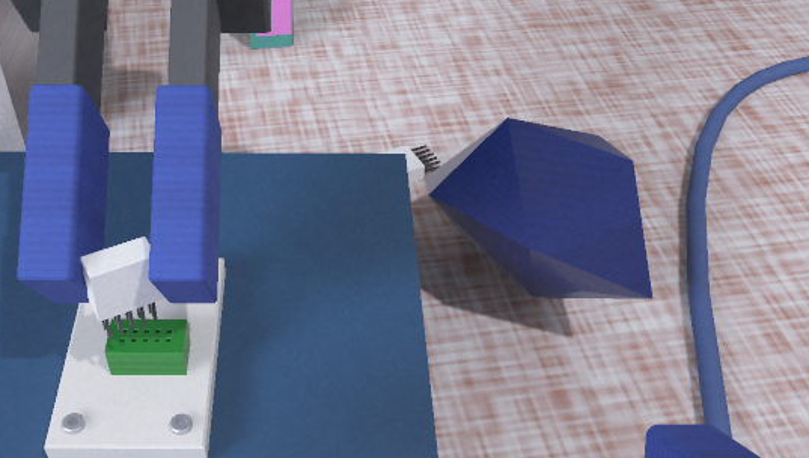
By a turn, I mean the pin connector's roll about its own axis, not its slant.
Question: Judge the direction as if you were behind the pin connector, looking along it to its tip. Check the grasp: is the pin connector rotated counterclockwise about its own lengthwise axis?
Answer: Yes
